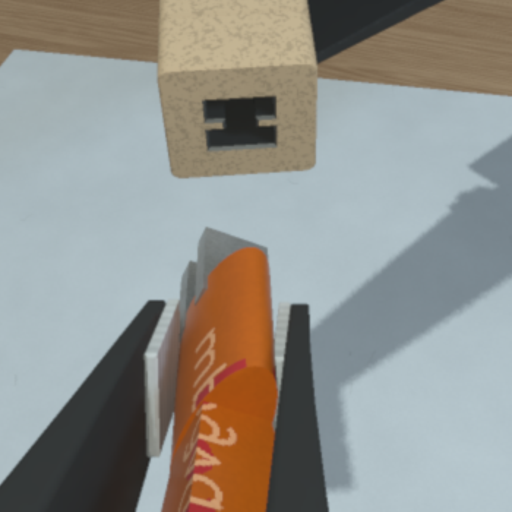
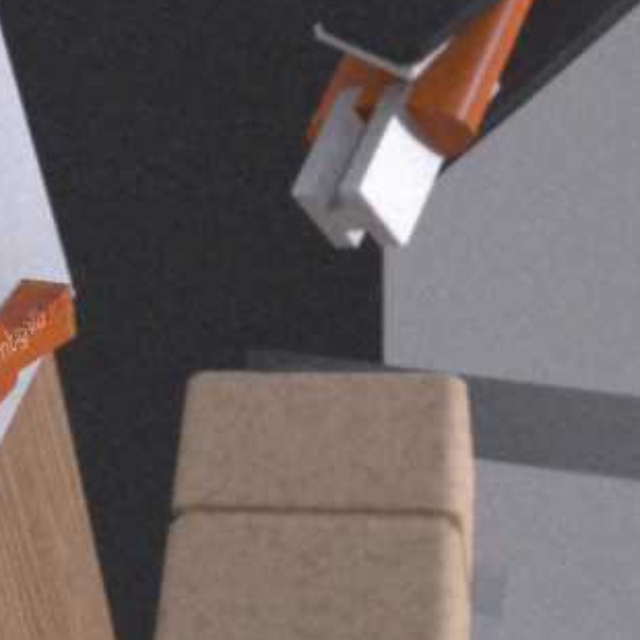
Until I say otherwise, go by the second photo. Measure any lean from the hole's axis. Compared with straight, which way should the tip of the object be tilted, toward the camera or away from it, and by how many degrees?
Toward the camera, 1.9°
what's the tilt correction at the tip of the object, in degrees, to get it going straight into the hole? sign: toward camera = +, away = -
+1.9°
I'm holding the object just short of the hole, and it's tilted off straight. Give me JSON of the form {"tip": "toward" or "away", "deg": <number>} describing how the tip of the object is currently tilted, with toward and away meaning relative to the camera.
{"tip": "away", "deg": 1.9}
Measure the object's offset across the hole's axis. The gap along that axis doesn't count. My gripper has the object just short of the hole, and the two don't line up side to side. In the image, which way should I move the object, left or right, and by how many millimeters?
Right, 1.1 mm
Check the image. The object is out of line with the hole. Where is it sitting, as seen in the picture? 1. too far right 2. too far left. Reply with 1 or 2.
2
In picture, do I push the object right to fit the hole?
Yes
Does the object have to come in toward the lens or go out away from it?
in
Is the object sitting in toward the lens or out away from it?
out
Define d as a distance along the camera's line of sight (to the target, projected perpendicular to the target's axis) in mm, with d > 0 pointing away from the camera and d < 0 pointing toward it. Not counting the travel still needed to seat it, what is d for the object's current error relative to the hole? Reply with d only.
4.1
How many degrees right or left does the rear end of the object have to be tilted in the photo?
17.6° left.
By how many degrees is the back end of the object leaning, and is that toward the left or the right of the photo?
17.6°, toward the right.
